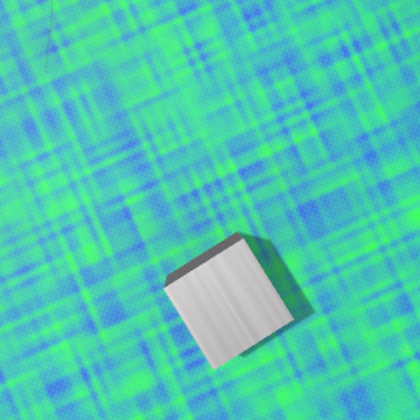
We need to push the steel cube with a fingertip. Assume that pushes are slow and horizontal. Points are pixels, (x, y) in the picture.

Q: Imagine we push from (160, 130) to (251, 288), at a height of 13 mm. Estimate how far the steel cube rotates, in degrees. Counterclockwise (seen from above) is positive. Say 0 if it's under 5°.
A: -54

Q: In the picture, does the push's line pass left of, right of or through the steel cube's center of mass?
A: Right of it
